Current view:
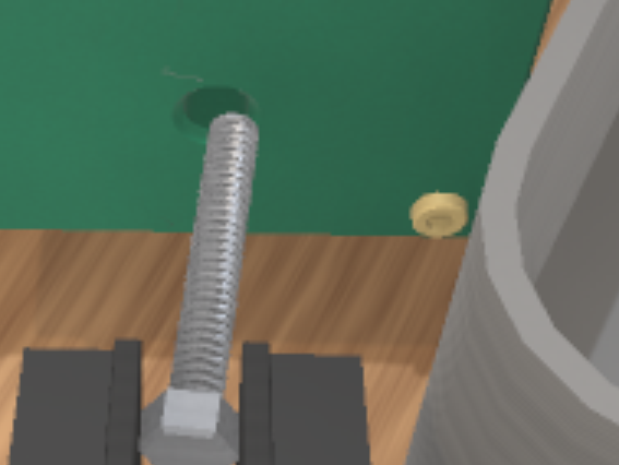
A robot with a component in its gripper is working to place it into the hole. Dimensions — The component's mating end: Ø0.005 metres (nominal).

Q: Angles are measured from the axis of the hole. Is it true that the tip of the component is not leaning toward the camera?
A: Yes

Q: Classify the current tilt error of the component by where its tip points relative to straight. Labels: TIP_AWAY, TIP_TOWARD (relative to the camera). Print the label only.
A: TIP_AWAY

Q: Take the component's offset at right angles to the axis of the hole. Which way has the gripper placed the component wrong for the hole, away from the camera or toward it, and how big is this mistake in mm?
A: Toward the camera, 1.1 mm.

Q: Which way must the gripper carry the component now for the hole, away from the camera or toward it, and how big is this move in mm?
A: Away from the camera, 1.1 mm.

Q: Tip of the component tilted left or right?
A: Right

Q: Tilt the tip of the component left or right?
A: Left

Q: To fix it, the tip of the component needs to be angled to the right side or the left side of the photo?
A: It needs to be angled to the left side.

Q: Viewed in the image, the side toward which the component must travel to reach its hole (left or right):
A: Left

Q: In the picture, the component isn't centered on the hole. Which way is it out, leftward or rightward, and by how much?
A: Rightward, 1.8 mm
